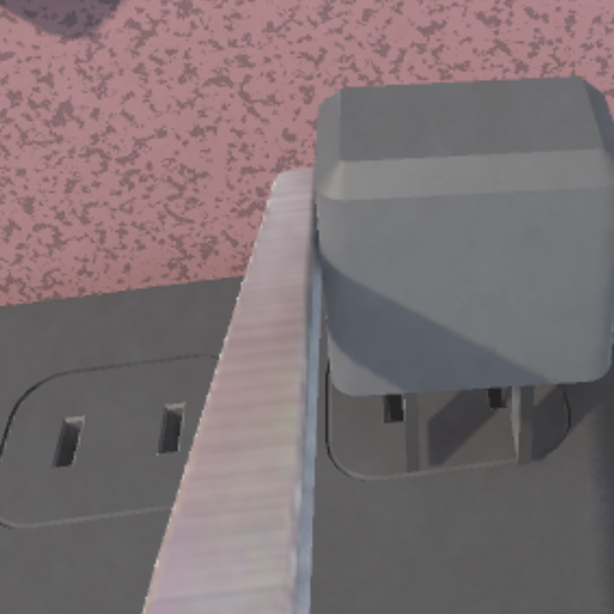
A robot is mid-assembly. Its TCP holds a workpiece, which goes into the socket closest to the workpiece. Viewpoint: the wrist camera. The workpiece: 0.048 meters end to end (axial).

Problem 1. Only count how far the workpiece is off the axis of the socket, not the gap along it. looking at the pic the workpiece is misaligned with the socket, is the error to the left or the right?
to the right

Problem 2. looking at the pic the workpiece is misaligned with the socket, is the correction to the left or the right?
to the left

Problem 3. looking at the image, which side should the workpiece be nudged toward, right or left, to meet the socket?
left

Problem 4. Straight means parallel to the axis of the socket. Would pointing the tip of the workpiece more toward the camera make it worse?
No

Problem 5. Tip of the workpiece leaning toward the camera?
No

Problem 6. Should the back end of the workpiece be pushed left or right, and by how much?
Left, 4°

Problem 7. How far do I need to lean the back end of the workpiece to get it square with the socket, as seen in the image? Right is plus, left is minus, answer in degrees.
-4°

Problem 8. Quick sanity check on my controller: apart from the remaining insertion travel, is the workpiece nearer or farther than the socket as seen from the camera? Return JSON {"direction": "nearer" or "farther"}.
{"direction": "nearer"}

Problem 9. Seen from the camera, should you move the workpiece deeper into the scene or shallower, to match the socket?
Deeper
